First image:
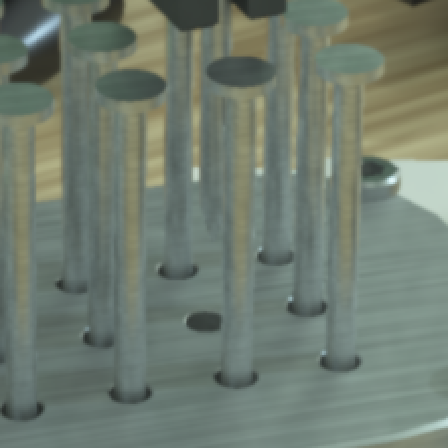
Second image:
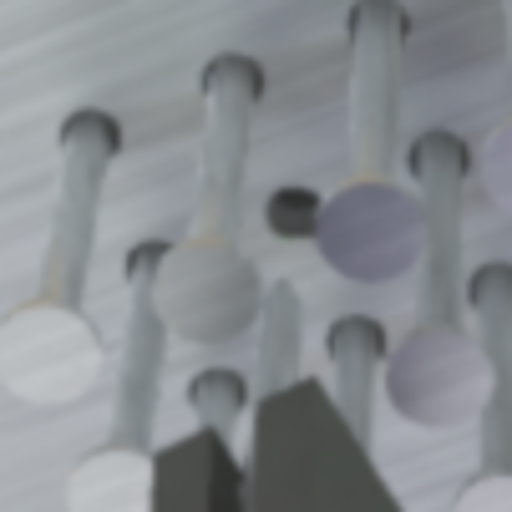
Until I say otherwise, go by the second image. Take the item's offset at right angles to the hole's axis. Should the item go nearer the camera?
Yes
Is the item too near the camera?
No
